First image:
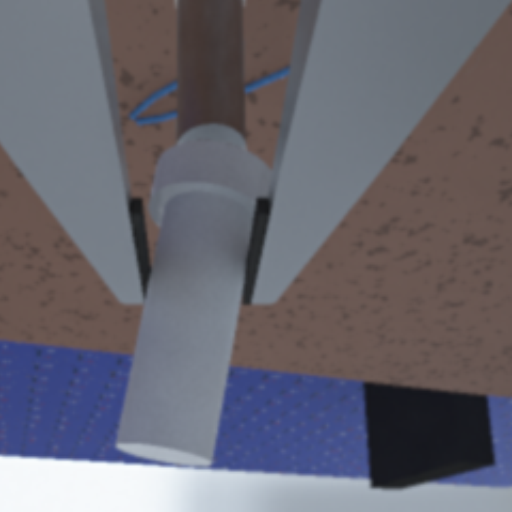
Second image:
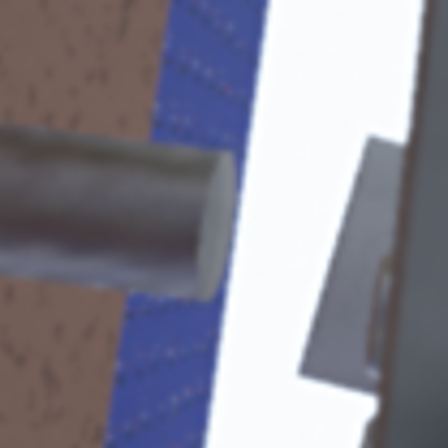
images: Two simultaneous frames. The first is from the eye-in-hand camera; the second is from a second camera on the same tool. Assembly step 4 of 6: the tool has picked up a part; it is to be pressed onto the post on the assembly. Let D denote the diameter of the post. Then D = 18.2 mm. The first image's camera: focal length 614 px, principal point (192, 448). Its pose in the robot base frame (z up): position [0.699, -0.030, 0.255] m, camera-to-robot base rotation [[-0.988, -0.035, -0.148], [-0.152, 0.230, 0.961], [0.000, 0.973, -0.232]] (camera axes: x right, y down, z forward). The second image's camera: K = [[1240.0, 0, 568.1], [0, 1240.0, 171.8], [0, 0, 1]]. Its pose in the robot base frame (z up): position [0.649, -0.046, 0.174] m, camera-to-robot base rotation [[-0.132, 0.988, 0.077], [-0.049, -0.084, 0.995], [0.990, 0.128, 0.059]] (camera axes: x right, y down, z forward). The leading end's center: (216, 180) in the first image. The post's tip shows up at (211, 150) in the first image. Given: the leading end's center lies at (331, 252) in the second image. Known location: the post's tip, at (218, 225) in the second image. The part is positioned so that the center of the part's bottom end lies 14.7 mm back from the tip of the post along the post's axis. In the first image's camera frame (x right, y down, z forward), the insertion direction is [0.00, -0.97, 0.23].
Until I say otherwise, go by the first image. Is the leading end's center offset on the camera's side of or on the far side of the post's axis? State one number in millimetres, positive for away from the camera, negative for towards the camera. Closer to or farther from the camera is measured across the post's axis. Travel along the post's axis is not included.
-8
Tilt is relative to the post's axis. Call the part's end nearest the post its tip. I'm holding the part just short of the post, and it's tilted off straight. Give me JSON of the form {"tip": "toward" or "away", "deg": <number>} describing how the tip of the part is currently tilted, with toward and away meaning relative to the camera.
{"tip": "toward", "deg": 4}
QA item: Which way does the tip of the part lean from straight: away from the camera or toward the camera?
The tip leans 4° toward the camera.
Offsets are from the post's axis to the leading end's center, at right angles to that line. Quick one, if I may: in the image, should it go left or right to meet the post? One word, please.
left
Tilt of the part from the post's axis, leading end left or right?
Right
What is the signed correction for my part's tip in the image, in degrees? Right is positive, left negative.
-10°
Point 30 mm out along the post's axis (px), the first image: (212, 253)
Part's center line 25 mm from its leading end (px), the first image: (197, 275)
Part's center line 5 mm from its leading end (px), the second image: (373, 264)
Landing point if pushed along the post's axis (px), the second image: (202, 237)
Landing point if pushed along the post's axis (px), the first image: (215, 128)
